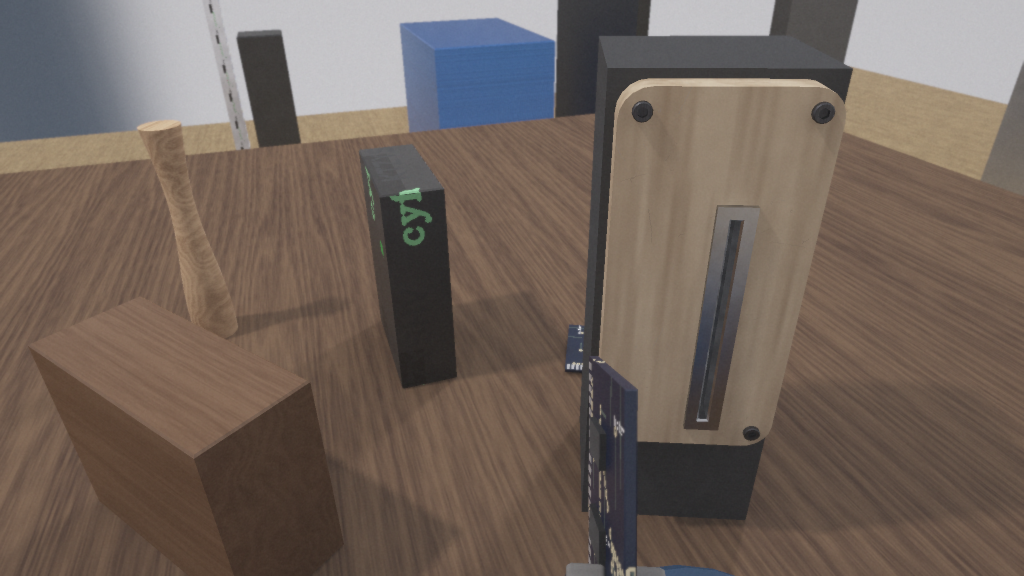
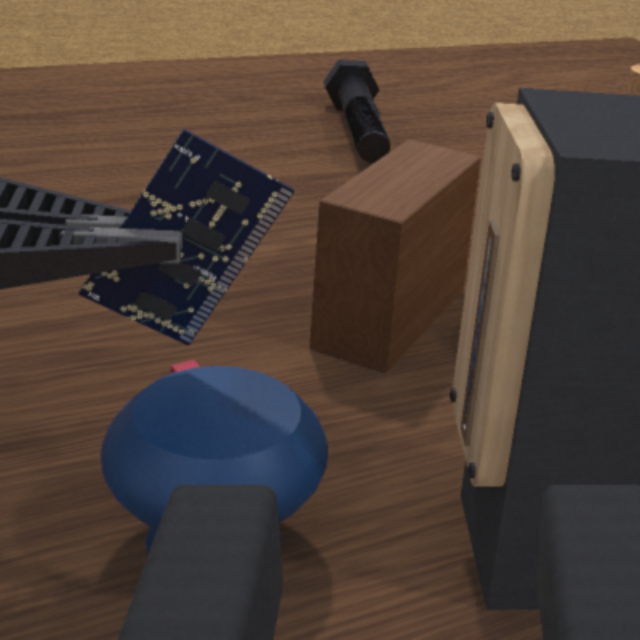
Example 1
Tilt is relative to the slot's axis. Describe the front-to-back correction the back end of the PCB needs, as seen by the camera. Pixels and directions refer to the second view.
Leaning away from the camera
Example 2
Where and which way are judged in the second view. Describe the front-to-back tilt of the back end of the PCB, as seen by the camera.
Leaning toward the camera
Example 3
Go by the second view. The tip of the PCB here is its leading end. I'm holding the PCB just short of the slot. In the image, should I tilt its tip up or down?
Up
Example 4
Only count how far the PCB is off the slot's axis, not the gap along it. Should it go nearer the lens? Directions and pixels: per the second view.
Yes
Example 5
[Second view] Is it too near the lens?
No
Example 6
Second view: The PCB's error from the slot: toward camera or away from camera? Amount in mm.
Away from camera, 30.6 mm.
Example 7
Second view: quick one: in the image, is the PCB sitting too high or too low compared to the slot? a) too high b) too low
a
